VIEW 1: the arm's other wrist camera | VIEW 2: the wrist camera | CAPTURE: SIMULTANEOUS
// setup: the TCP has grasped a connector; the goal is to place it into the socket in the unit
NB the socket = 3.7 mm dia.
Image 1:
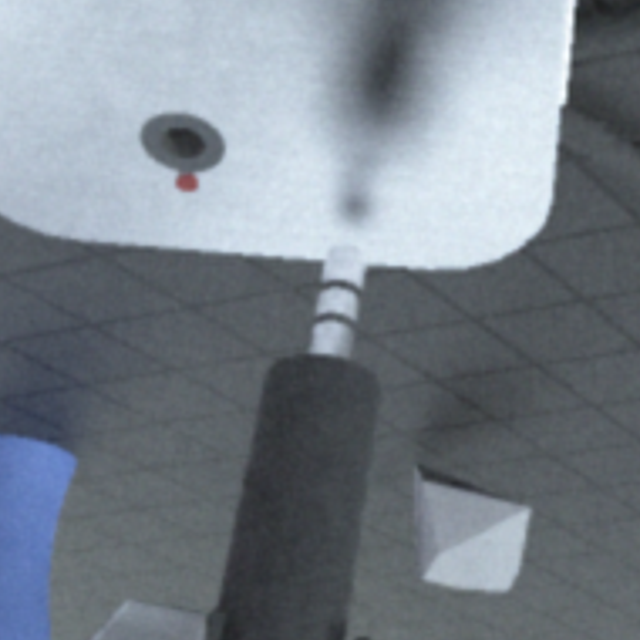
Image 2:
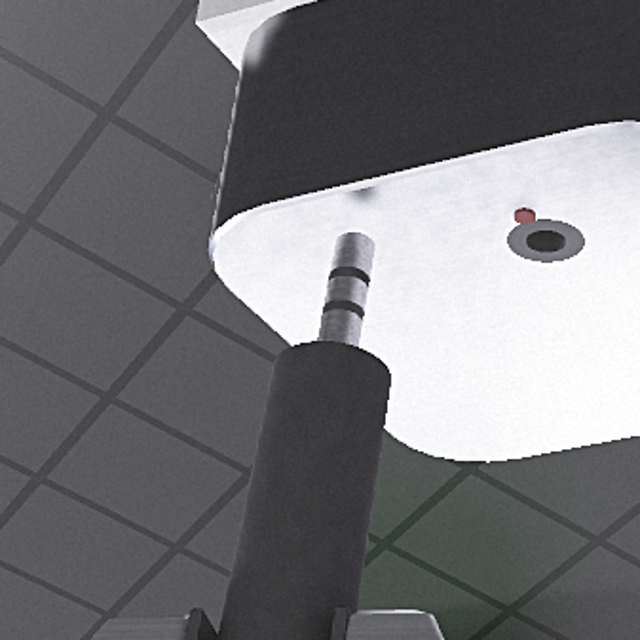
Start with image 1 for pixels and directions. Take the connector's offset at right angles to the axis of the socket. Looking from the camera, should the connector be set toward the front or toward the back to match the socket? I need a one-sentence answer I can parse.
It should be set toward the front.
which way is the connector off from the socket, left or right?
right
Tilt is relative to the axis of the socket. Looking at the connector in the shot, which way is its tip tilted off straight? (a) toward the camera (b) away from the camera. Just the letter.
a
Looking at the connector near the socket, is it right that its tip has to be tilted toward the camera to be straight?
No
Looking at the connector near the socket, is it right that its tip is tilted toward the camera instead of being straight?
Yes
